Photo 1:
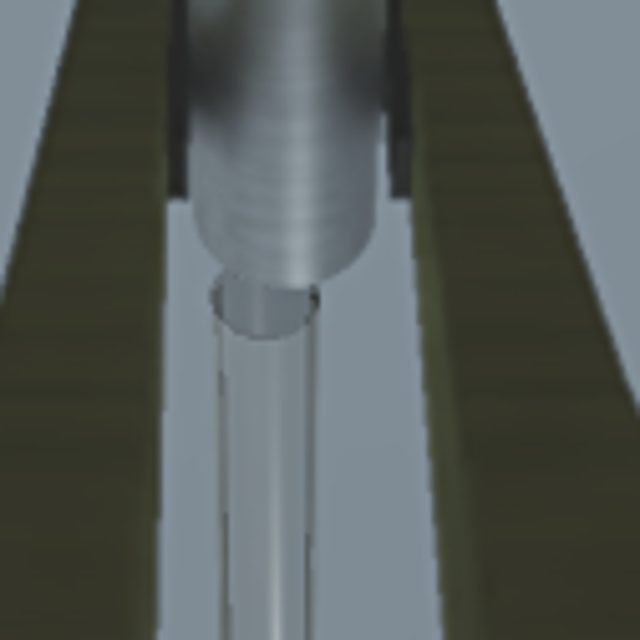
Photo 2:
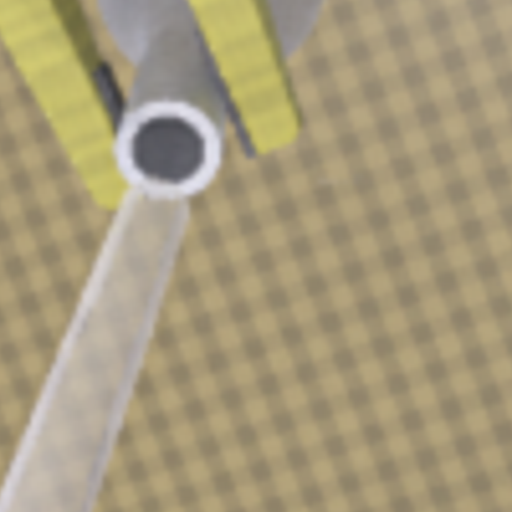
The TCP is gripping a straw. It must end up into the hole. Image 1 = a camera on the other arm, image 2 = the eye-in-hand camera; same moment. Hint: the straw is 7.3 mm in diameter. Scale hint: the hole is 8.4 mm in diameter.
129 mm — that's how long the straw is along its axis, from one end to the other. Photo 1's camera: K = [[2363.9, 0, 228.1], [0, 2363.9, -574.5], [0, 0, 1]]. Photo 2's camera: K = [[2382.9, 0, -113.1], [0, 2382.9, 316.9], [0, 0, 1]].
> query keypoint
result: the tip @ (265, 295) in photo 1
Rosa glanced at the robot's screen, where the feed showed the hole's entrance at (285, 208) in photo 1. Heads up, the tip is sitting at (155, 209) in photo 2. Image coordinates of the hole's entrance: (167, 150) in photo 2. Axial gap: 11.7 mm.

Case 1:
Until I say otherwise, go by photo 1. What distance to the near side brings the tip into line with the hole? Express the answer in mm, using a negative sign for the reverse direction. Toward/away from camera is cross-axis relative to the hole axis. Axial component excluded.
2.0
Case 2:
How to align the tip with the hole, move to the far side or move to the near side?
near side
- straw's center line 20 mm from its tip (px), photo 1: (266, 487)
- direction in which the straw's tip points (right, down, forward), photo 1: [-0.01, -0.87, -0.50]
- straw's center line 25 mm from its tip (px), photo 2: (125, 291)
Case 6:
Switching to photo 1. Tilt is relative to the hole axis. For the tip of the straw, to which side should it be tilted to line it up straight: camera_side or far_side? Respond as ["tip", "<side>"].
["tip", "camera_side"]
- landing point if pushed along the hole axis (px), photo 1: (265, 182)
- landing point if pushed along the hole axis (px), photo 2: (165, 169)
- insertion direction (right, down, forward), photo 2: [0.19, -0.43, 0.88]
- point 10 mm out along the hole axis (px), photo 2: (159, 184)
